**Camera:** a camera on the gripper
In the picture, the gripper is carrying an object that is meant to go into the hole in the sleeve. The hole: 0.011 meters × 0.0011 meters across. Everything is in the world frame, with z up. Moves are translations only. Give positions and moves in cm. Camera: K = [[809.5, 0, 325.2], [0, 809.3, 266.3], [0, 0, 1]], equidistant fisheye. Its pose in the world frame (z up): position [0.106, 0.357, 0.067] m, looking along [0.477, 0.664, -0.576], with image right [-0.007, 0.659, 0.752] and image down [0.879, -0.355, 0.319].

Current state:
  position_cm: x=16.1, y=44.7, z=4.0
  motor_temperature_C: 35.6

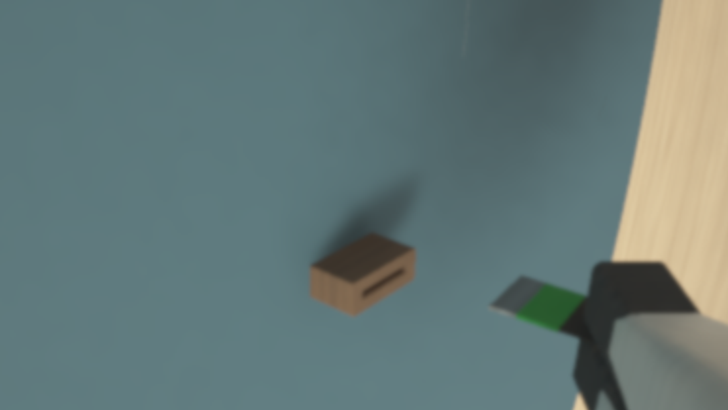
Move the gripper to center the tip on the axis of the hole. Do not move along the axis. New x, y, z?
x=16.7, y=44.7, z=4.0
